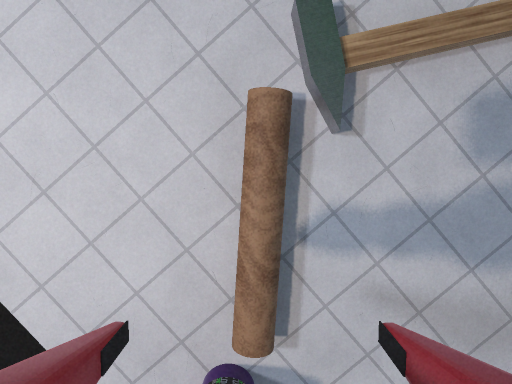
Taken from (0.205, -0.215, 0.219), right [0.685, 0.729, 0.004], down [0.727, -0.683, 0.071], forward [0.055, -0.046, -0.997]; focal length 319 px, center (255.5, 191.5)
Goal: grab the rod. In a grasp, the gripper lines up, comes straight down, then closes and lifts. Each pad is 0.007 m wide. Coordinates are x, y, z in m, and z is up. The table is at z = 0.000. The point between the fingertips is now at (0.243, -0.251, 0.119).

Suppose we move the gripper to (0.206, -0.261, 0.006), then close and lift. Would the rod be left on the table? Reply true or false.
true

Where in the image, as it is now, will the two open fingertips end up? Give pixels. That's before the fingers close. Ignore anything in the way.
(146, 216) and (266, 217)

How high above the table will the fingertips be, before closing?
0.006 m

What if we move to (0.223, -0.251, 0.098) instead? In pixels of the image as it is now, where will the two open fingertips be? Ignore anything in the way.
(115, 267) and (323, 267)
